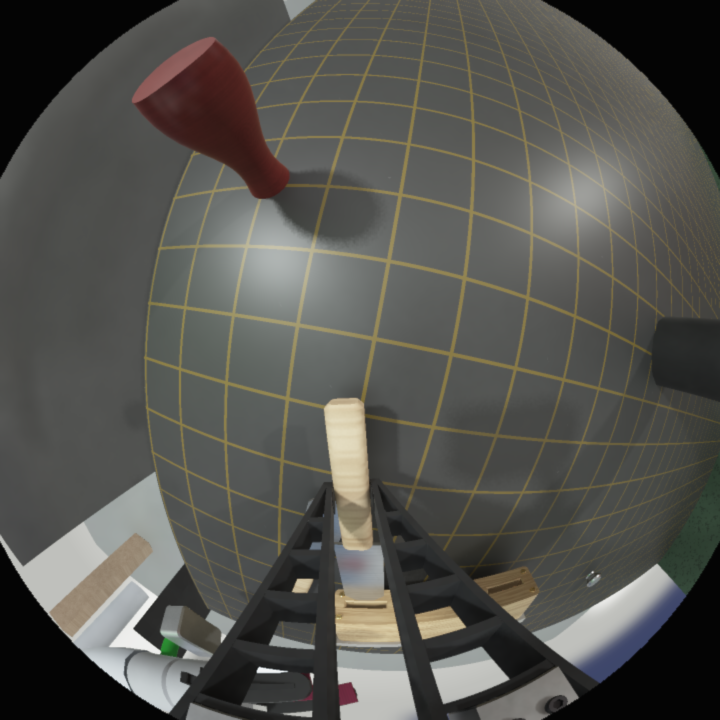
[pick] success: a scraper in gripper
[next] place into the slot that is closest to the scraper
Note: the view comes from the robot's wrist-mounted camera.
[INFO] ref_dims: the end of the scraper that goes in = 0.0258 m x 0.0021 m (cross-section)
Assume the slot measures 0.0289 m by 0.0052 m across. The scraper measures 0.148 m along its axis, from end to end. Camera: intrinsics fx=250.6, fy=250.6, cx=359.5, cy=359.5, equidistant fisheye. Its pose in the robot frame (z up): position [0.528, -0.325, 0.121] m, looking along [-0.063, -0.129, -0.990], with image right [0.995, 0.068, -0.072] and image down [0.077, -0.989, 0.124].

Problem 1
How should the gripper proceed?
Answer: It's lined up and straight, so guide it straight in.
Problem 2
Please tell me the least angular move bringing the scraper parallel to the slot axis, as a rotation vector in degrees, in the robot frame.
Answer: [0, 0, 0]
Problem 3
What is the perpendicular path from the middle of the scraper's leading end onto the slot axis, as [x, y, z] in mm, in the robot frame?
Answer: [0.0, 0.0, 0.0]
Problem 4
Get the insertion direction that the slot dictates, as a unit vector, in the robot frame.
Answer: [0.13, -0.99, 0.00]
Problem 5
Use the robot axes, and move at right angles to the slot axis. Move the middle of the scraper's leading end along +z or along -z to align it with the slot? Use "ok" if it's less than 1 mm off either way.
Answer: ok
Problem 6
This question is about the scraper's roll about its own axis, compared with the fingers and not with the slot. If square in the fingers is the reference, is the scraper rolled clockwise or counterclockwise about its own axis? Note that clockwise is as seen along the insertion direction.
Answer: clockwise
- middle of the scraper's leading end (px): (365, 599)
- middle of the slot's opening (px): (365, 604)
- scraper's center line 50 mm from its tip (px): (360, 561)
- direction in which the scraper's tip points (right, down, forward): [0.07, 0.99, 0.12]
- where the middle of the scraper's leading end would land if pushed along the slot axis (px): (365, 604)
